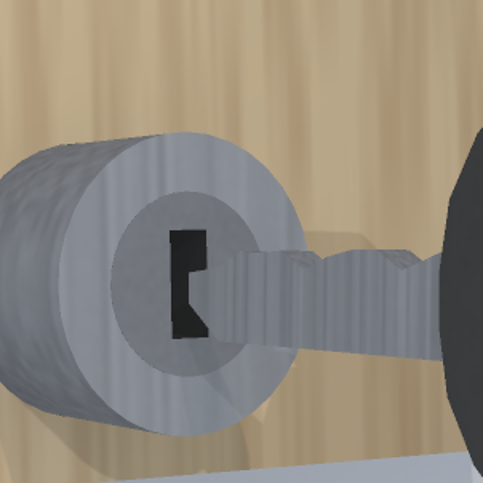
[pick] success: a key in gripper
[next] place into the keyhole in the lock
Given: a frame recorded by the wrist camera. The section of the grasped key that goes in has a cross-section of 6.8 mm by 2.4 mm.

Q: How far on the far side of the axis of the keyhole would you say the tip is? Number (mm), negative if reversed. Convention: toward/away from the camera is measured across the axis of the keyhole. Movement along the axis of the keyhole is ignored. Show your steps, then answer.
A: Tip at (203, 288), keyhole at (188, 283)
Gap along the axis ≈ 2.6 mm
Pushed straight in, it lands at (177, 287)
Its miss has a component of 10.9 px closer to the camera
Scale that way ≈ 12.11 px/mm
Offset = 10.9 / 12.11 = 0.9 mm
=> -0.9

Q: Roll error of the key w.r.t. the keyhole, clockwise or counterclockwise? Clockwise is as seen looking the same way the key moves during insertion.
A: Clockwise

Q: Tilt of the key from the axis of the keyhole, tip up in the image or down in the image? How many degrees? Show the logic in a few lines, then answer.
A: Tip at (203, 288)
20 mm back along its center line: (451, 297)
If it were straight, that would be at (452, 297)
The difference has a component of 0.1 px down in the image
At about 18.54 px/mm, that's 0.1 / 18.54 = 0.0 mm
Its rear end leans asin(0.0 / 20) = 0° that way
=> 0°

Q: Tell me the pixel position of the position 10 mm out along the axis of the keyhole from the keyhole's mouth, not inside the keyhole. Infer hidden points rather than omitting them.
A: (295, 287)

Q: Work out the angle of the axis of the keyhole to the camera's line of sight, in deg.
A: 39

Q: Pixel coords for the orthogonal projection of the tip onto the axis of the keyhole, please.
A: (214, 284)

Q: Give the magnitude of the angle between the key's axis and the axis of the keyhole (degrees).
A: 0
